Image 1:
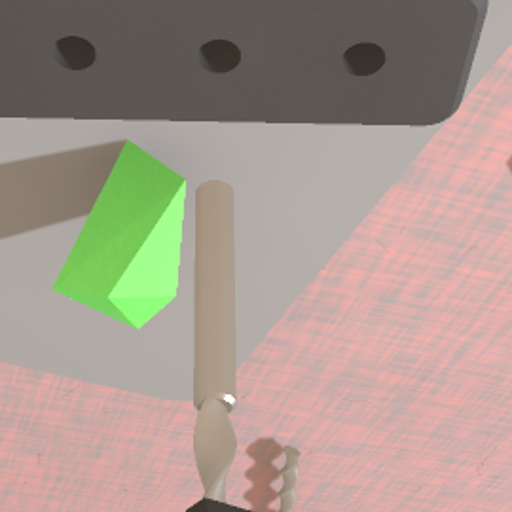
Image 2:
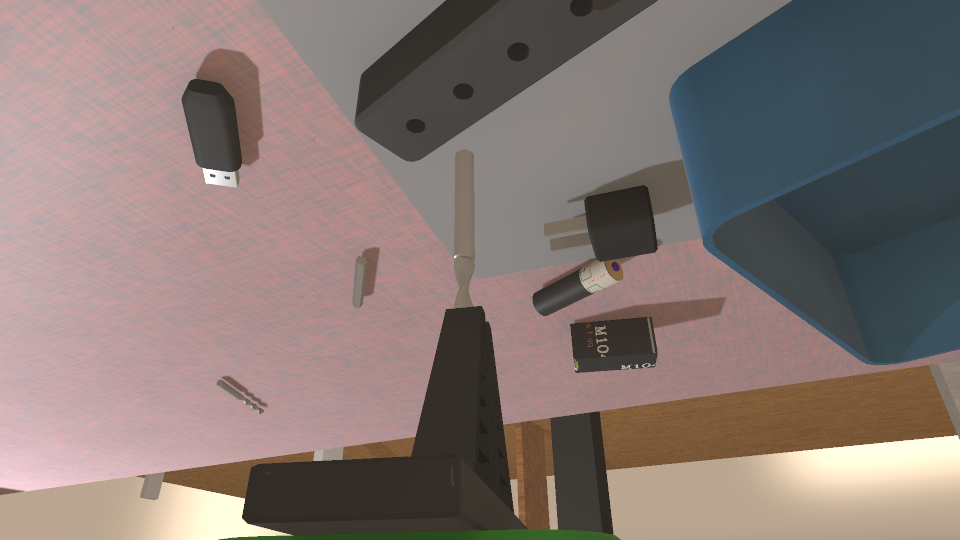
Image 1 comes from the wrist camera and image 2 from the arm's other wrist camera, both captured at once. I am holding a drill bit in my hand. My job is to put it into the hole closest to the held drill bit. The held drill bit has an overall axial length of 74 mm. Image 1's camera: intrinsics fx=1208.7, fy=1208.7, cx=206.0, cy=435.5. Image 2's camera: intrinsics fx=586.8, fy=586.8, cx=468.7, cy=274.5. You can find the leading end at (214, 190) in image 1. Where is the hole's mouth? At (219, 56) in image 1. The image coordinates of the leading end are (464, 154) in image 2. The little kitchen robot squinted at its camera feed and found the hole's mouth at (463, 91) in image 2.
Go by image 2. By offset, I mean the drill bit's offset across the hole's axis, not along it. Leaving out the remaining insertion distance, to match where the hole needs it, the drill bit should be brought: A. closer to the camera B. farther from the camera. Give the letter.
B

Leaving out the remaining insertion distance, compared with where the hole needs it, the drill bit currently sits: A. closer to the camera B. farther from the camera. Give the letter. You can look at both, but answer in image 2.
A
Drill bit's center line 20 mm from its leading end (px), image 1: (214, 314)
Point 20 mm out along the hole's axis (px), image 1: (219, 162)
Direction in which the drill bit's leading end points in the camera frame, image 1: [0.00, -0.86, 0.50]
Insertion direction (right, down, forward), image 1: [0.00, -0.86, 0.50]
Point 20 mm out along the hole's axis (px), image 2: (463, 143)
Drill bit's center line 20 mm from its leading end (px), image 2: (464, 215)
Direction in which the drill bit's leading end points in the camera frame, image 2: [0.00, -0.86, 0.50]
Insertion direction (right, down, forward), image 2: [0.00, -0.87, 0.50]
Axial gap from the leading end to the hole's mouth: 25 mm
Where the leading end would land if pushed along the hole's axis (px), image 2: (464, 90)
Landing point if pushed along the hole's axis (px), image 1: (214, 57)

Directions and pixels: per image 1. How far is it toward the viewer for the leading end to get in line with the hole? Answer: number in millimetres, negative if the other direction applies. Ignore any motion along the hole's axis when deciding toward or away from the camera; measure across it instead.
0
